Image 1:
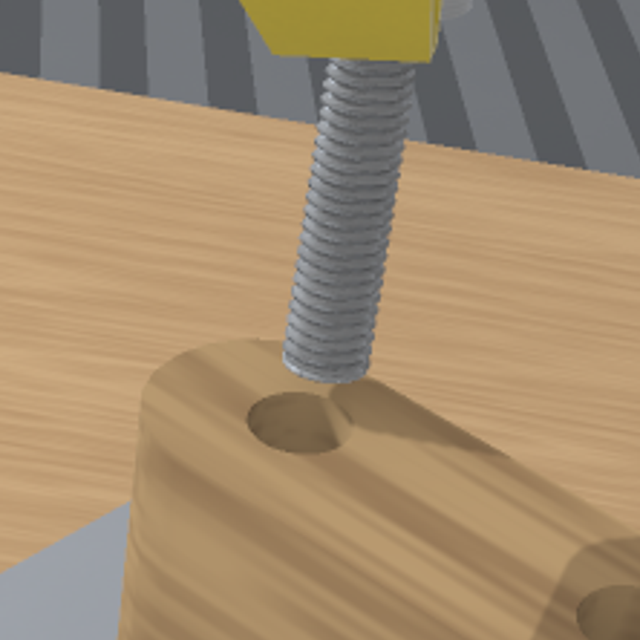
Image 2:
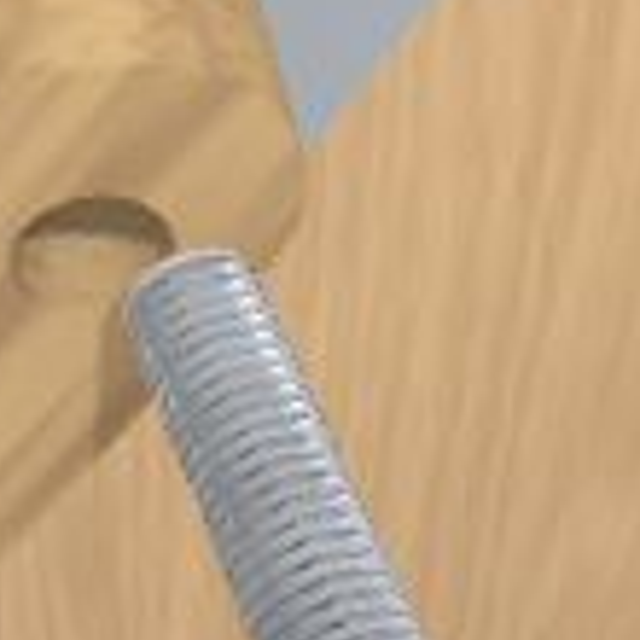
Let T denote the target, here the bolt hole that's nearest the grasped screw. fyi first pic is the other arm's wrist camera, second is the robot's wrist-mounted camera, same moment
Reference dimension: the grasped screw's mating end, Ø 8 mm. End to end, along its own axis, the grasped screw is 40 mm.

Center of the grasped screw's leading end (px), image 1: [324, 365]
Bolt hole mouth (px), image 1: [300, 422]
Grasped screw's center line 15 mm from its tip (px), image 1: [349, 206]
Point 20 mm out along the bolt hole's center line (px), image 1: [325, 221]
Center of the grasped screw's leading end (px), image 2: [188, 294]
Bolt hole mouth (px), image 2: [91, 254]
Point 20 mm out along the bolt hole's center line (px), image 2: [143, 536]
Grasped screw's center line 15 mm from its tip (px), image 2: [276, 498]
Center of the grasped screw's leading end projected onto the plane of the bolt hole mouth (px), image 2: [180, 257]
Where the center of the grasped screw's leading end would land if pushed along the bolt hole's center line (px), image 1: [321, 392]

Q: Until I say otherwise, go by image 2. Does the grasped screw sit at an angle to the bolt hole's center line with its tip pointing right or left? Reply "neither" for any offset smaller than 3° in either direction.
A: Left

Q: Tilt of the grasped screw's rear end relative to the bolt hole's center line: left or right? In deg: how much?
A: 8° right

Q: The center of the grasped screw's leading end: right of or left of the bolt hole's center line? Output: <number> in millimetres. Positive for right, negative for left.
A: 5

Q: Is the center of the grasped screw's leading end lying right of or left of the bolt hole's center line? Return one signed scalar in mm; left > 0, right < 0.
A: -5

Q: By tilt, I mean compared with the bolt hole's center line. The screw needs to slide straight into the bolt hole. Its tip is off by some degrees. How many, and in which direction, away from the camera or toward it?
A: 2 degrees, toward the camera.

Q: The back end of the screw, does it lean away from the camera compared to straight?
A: Yes

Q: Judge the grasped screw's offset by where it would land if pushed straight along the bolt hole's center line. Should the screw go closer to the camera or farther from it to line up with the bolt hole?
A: Closer

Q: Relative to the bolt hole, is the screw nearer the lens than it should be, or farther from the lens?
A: Farther
